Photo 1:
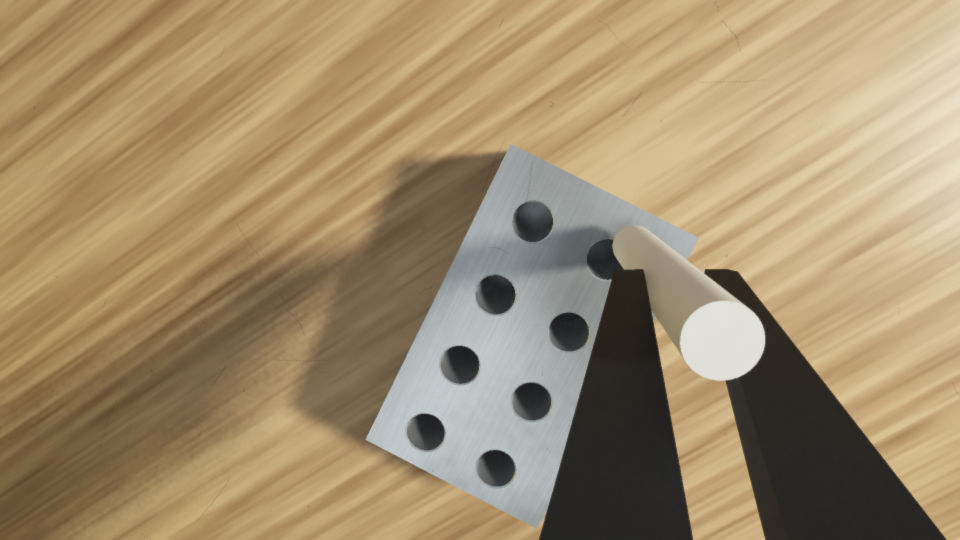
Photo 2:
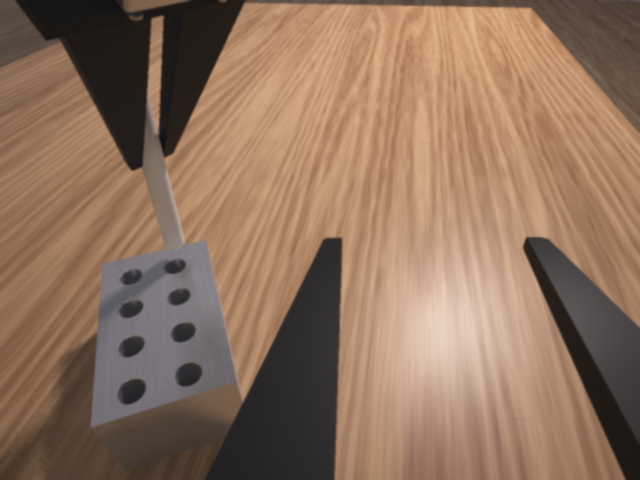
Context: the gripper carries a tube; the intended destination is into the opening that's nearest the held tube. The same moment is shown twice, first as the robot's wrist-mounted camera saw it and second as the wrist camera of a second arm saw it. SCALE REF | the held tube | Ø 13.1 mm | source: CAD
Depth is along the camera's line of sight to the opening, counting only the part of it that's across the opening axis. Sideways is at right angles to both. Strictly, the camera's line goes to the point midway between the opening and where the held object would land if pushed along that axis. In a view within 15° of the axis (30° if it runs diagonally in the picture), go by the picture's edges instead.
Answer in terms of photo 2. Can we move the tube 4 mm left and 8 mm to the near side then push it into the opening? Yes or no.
Yes. It's already straight, so go ahead.

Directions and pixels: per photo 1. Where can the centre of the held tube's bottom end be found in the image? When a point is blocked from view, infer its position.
[633, 245]

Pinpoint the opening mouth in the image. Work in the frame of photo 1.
[607, 259]

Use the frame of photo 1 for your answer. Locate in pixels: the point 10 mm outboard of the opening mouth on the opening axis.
[610, 263]

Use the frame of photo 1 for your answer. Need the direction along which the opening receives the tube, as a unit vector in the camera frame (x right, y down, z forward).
[0.10, -0.14, 0.99]

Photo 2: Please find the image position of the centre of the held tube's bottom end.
[174, 243]

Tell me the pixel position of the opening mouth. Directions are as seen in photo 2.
[174, 266]

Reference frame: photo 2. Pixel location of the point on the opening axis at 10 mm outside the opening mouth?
[171, 255]

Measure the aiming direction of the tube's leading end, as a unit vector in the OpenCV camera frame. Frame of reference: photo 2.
[-0.02, 0.75, 0.66]

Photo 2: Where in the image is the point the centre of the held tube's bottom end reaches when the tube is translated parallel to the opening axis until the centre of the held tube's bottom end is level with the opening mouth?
[179, 256]

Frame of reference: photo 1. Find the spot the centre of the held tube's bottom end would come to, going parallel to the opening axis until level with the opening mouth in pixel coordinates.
[629, 241]
